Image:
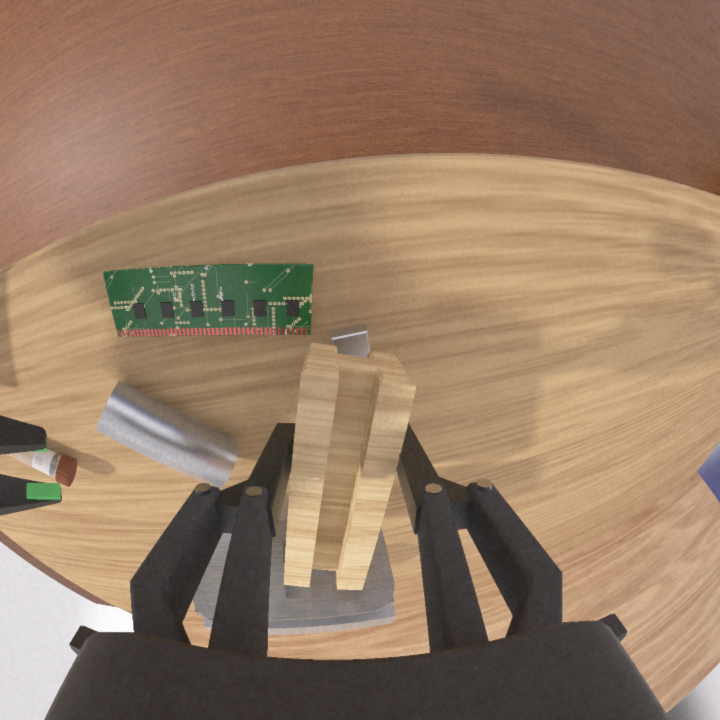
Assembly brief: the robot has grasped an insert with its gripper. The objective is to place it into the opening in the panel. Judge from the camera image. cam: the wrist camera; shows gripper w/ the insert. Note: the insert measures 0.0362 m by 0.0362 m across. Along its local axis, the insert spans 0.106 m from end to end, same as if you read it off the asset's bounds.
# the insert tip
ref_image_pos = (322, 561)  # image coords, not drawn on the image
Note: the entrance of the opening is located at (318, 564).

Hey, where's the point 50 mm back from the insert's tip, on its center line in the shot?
(335, 487)

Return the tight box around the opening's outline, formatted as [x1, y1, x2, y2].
[282, 532, 357, 597]

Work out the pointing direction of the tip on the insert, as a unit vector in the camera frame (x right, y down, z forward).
[-0.16, 0.95, 0.25]

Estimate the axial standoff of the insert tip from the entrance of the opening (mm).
14.3 mm

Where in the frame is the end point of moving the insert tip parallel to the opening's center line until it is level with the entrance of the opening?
(324, 570)

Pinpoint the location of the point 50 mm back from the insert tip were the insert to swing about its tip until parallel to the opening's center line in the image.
(316, 517)

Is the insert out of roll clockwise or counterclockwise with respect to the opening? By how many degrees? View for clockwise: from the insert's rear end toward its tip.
clockwise, 7°

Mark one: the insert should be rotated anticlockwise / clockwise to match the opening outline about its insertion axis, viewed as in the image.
anticlockwise

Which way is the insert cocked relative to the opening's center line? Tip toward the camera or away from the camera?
toward

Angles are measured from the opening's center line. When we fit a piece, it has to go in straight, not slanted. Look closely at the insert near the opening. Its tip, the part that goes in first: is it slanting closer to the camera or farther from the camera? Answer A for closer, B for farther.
A

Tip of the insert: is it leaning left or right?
Left.

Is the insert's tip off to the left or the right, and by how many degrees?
The left, 11°

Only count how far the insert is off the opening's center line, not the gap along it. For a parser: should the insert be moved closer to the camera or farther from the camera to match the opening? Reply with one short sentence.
It should be moved farther from the camera.

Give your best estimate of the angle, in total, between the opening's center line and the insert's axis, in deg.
21°

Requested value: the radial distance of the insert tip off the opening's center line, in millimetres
4.9 mm
